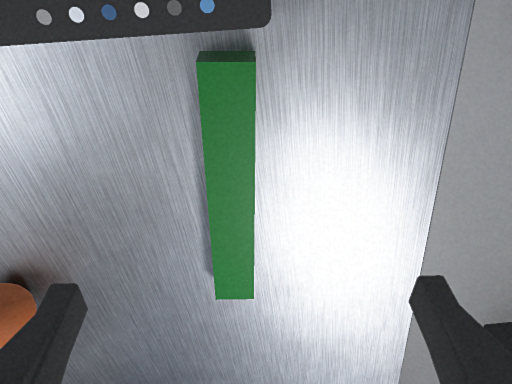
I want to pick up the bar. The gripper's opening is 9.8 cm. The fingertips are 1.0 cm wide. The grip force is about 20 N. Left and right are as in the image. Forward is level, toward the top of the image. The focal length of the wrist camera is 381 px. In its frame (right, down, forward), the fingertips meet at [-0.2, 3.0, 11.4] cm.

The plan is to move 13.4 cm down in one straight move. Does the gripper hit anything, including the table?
No.

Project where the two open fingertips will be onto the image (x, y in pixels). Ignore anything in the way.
[161, 109] and [329, 107]

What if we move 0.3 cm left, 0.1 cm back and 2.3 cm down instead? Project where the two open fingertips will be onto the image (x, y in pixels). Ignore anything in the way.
[98, 246] and [380, 240]
